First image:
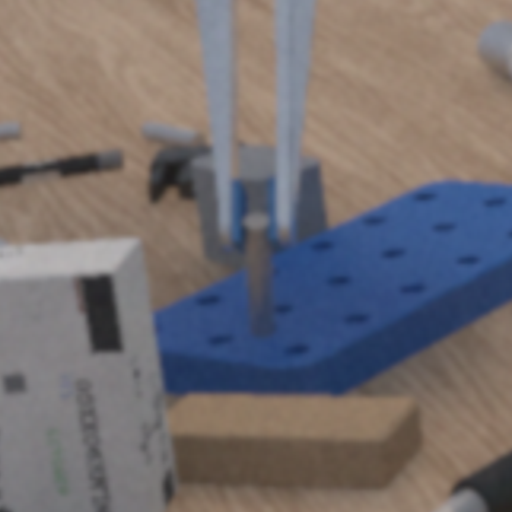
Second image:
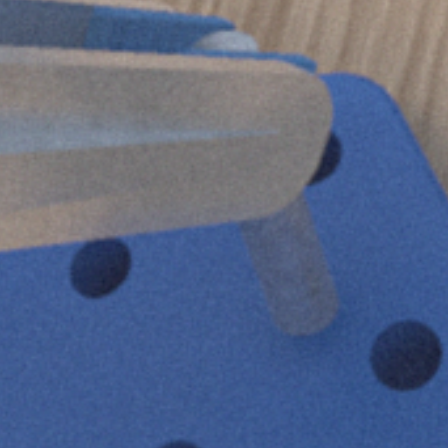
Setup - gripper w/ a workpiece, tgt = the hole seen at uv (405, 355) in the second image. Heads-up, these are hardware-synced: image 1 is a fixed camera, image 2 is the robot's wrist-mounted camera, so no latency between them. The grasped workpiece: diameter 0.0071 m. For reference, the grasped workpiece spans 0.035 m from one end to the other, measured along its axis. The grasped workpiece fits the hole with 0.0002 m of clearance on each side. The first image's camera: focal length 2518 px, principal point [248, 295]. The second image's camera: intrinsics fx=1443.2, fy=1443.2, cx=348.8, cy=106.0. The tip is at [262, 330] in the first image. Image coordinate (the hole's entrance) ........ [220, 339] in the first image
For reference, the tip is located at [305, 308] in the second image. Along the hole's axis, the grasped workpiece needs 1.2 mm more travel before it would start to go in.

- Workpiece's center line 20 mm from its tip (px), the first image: [259, 268]
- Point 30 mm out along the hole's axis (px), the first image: [205, 233]
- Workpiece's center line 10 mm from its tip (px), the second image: [283, 245]
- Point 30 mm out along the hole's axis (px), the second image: [319, 237]
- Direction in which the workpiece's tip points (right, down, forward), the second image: [0.20, 0.72, 0.67]
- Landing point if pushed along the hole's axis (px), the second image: [309, 312]
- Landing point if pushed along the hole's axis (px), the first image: [263, 334]
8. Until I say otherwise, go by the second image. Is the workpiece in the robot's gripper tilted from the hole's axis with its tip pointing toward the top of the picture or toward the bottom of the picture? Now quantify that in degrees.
17.4° down
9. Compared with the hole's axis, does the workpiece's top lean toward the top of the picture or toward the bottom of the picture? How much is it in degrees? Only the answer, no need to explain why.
17.4° up
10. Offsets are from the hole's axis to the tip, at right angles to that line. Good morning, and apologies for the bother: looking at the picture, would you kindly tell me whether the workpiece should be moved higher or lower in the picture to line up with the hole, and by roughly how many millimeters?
Lower, by 6 mm
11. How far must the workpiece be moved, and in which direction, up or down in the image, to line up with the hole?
6 mm down
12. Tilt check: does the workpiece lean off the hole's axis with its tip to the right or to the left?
Left
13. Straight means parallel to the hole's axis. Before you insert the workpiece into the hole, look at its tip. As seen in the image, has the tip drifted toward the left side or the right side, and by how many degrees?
The left side, 3.8 degrees
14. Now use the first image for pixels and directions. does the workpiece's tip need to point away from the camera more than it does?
no
